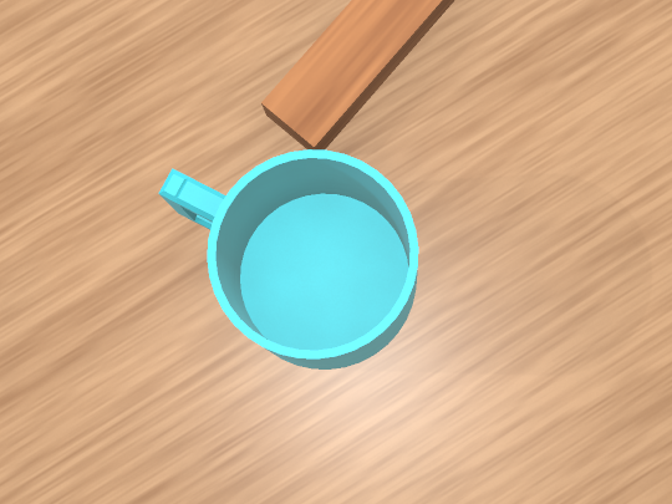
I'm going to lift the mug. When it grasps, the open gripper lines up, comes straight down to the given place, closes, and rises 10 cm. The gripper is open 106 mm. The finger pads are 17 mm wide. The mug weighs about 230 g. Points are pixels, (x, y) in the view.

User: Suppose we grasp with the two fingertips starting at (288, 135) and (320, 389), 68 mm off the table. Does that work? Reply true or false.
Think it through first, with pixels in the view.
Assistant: Way in: clear.
The fingers overlap it by 17 mm from their tips.
Width at the pads: 83 mm
Once gripped, the pads press on it head-on.
Weight: about 230 g
Center of mass: (308, 262), 4 mm horizontally from the middle of where it's gripped
The pads can hold that.
Answer: true
